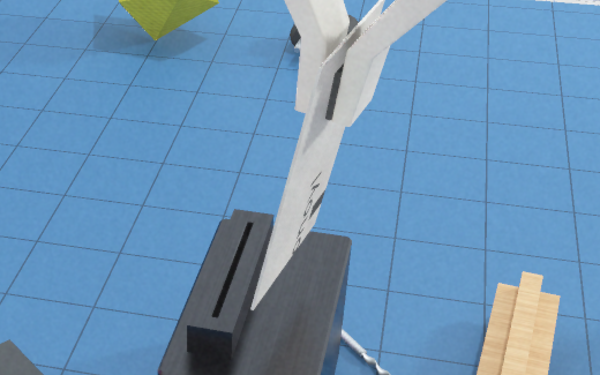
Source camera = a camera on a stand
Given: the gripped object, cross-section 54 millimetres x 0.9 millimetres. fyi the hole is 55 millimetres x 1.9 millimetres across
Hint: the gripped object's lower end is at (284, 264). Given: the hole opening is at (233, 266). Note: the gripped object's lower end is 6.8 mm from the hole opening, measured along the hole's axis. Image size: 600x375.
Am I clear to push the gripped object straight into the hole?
No. Tilt the gripped object's top 10° to the left and 3° further from the camera, pivoting on its tip. Roll it 11° anticlockwise, as seen from its top. Move the gripped object 17 mm to the left and 7 mm further from the camera. Then guide it straight in.
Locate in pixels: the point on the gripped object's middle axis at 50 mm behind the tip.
(322, 137)
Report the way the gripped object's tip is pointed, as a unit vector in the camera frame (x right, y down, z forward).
[-0.14, 0.76, 0.64]
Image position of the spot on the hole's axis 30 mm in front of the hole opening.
(235, 191)
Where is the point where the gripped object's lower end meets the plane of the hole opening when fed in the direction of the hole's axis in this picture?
(283, 280)
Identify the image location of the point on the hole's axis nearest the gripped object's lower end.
(233, 249)
